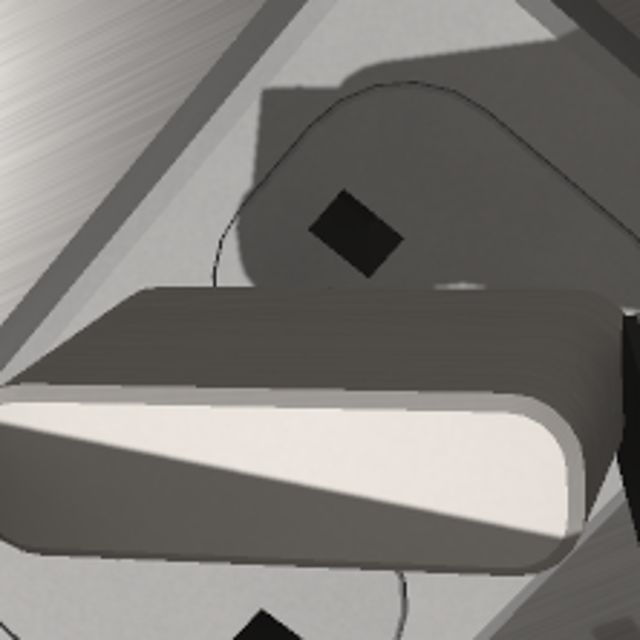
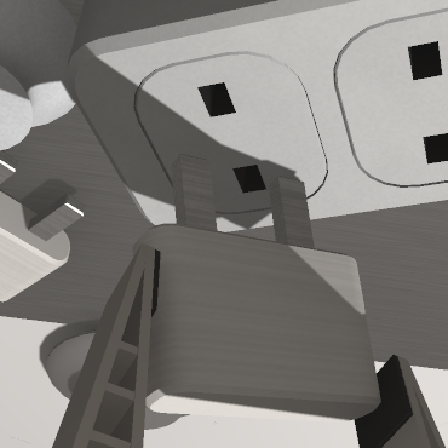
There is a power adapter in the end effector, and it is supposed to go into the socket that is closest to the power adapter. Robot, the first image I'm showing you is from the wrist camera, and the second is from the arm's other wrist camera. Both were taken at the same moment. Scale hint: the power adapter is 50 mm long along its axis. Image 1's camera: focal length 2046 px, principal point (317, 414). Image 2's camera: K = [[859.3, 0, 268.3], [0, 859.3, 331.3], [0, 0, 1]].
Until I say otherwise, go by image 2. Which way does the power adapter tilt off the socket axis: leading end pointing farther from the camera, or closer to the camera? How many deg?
11 degrees closer
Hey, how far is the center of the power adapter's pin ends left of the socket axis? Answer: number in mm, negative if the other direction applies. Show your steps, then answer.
Leading end at (239, 171), socket at (234, 141)
Gap along the axis ≈ 5.3 mm
Pushed straight in, it lands at (241, 152)
Its miss has a component of 7.7 px right
Scale that way ≈ 4.96 px/mm
Offset = 7.7 / 4.96 = 1.6 mm
Answer: -1.6
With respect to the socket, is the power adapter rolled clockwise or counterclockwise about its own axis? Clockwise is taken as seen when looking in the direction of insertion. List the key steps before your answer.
Across its leading end, its midline runs from (175, 157) to (298, 184)
Matched to the socket, that would run from (217, 133) to (258, 204)
So it's rolled about 44° counterclockwise
Answer: Counterclockwise
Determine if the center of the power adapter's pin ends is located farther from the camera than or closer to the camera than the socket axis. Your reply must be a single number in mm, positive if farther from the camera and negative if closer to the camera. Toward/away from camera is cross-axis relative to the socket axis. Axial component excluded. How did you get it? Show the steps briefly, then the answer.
Image 2: leading end at (239, 171), socket at (234, 141)
Image 1: leading end at (416, 306), socket at (443, 305)
Let g be the gap along the axis, d the offset away from image 2's camera, and s the offset to the right in image 2
s ≈ 1.6 mm
In image 2 it looks 5.7 mm out along the axis: 0.7 g + 0.71 d = 5.7
In image 1 it looks -0.1 mm out along the axis: 0.33 g - 0.87 d + 0.37 s = -0.1
Solving: g = 5.3 mm, d = 2.8 mm
Answer: 2.8
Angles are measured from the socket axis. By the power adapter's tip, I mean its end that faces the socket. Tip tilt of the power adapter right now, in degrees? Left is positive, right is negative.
+10°
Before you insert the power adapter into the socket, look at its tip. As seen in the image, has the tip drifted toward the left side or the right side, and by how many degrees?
The left side, 10 degrees
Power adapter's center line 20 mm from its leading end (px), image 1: (363, 366)
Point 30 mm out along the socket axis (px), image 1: (455, 425)
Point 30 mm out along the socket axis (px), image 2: (223, 259)
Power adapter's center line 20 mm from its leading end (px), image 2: (250, 260)
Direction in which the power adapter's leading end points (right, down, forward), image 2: [-0.12, -0.92, 0.37]
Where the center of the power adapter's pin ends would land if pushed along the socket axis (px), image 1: (415, 288)
